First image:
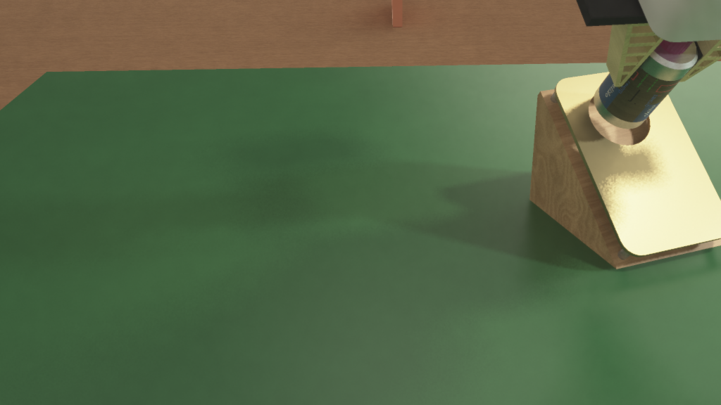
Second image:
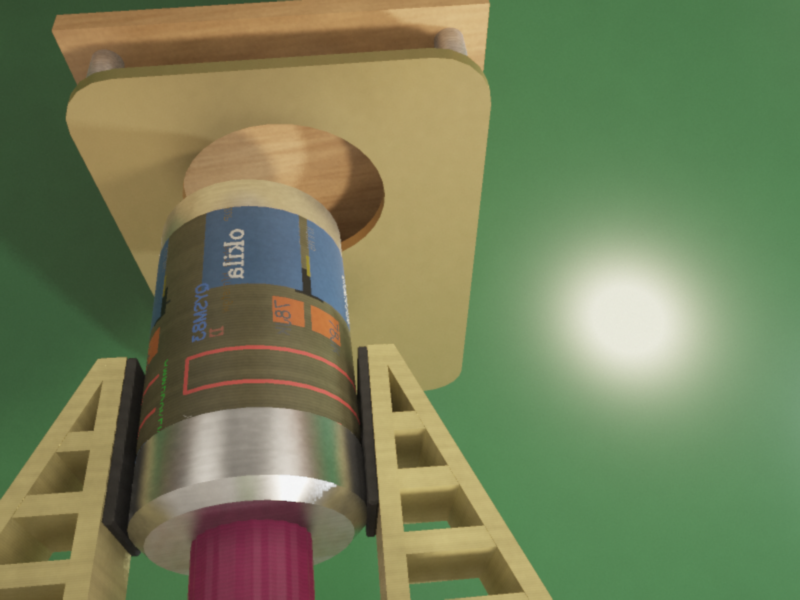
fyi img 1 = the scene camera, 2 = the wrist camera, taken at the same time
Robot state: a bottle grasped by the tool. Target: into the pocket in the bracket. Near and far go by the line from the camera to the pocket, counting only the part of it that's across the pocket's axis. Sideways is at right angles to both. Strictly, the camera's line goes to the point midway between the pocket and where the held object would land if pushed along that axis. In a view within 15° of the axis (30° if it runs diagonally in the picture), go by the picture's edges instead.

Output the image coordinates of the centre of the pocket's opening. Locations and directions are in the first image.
(619, 116)
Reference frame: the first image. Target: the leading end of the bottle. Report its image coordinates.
(618, 108)
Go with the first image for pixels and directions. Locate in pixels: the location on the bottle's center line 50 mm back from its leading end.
(668, 46)
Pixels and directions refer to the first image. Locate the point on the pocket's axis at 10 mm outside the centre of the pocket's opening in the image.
(628, 106)
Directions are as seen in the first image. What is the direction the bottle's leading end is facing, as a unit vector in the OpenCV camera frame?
[-0.21, 0.49, 0.85]
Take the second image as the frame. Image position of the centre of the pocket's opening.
(286, 201)
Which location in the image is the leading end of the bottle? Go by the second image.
(253, 236)
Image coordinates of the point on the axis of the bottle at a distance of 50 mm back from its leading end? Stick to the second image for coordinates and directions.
(252, 517)
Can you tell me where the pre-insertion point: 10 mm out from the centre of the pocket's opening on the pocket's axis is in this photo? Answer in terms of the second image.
(286, 243)
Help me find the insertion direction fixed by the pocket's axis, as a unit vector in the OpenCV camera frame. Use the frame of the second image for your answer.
[-0.10, -0.81, 0.58]
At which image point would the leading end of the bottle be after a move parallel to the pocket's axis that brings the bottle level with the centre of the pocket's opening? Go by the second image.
(254, 200)
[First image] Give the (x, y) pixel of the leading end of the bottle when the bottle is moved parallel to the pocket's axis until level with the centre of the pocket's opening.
(610, 116)
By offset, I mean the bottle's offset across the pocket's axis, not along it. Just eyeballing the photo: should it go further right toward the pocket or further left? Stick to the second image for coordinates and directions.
It should go further right.
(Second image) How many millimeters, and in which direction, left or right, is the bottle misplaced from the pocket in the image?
5.5 mm, left
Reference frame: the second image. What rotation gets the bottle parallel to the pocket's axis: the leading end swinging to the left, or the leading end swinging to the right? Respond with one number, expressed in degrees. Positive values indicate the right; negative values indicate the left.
+1
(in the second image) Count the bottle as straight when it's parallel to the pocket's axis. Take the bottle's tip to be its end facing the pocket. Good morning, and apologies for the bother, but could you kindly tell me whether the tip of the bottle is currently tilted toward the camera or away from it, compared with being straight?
Away
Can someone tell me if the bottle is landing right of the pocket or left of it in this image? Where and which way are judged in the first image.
It's landing left of it.
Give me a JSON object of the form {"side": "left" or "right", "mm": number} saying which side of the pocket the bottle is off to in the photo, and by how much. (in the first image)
{"side": "left", "mm": 3.7}
